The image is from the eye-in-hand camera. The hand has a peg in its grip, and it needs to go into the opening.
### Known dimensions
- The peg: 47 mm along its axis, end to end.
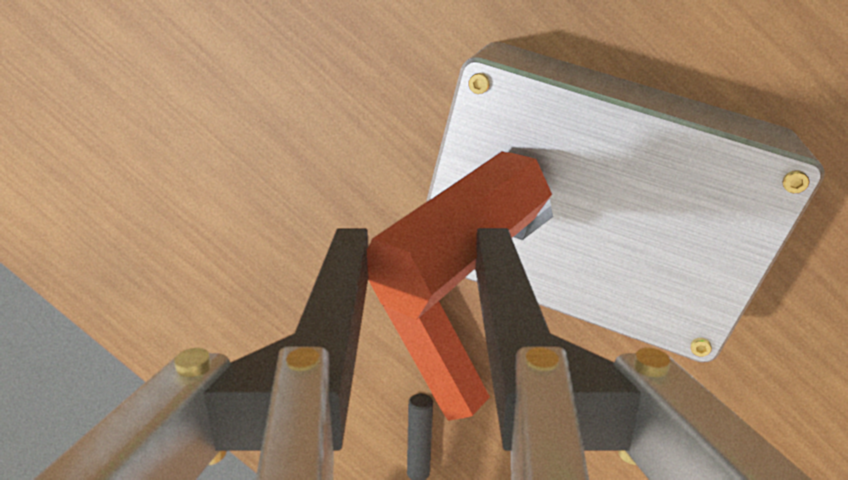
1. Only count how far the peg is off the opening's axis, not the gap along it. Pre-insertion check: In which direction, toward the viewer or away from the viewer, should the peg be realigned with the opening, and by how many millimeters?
Away from the viewer, 6.7 mm
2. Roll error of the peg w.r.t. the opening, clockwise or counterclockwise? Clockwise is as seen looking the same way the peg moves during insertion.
counterclockwise
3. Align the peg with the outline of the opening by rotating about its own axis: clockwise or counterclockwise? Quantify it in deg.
14° clockwise
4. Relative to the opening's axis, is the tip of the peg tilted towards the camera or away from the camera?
towards
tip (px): x=518, y=185
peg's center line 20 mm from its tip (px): x=472, y=220
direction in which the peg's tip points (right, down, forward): [0.62, -0.46, 0.64]
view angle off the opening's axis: 23°
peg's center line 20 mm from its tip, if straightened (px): x=504, y=216
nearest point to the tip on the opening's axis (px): x=511, y=209
